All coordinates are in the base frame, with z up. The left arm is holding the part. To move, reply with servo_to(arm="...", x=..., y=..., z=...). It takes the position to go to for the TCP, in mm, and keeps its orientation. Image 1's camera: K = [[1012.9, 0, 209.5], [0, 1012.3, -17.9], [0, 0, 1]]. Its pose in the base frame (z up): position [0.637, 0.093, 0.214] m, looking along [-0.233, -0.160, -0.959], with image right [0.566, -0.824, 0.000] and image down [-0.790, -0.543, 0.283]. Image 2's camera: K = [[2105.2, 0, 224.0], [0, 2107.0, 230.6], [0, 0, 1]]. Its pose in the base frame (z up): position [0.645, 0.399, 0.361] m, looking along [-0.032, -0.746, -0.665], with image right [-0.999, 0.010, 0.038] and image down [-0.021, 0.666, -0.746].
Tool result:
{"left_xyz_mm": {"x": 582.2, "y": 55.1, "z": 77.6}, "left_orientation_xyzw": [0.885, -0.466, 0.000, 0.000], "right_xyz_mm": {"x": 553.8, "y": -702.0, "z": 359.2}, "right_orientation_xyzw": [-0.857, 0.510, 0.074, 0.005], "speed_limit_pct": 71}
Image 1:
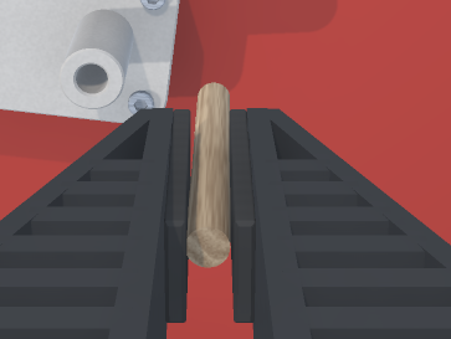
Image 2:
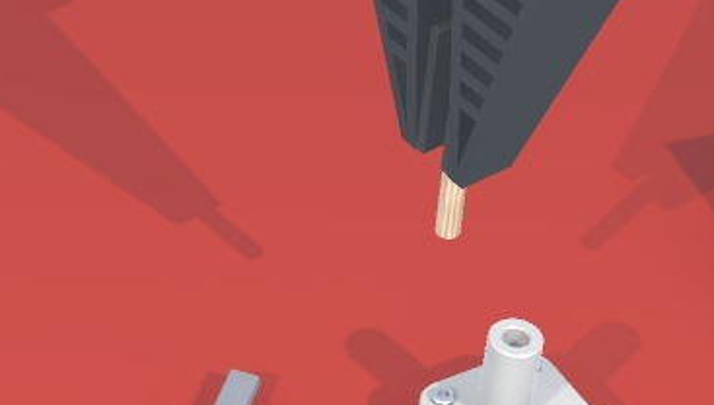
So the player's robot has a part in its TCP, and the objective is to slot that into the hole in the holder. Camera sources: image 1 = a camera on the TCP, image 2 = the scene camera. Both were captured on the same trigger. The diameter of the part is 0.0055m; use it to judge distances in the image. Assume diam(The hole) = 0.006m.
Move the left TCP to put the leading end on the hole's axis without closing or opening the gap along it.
servo_to(arm="left", x=566.9, y=72.1, z=77.6)
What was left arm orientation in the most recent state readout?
[0.885, -0.466, 0.000, 0.000]
